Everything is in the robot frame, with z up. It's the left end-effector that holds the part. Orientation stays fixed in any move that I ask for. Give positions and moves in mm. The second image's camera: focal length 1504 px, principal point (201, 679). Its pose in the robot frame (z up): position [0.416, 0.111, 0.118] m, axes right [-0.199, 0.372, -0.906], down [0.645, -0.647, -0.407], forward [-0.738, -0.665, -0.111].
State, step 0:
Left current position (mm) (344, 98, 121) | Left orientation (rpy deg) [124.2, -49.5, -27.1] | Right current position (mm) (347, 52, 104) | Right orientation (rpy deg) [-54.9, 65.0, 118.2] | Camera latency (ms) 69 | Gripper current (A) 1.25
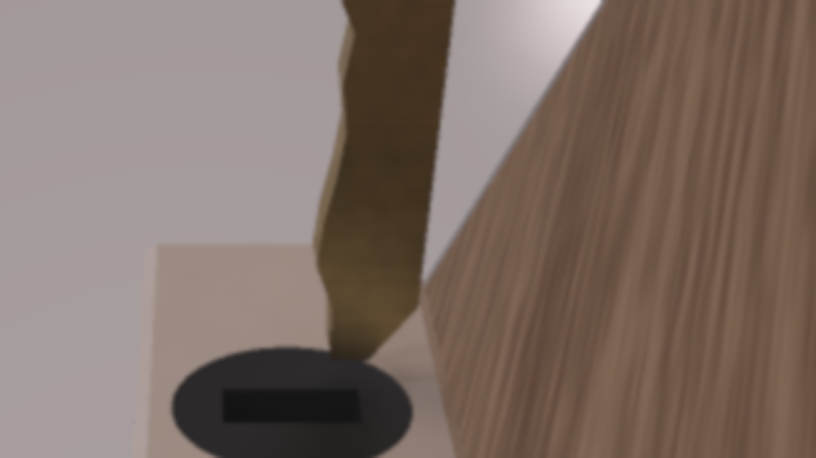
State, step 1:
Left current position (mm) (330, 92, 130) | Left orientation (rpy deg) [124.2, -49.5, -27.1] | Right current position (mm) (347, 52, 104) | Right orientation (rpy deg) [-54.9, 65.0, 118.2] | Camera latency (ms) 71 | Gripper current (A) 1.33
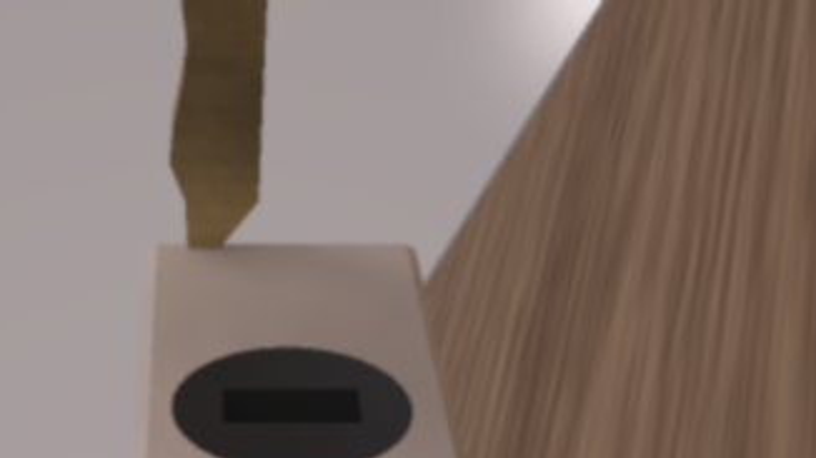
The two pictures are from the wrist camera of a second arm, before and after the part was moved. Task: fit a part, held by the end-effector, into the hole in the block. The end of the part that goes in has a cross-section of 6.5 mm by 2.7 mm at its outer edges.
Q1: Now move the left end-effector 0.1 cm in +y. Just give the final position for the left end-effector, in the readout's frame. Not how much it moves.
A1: (330, 93, 130)
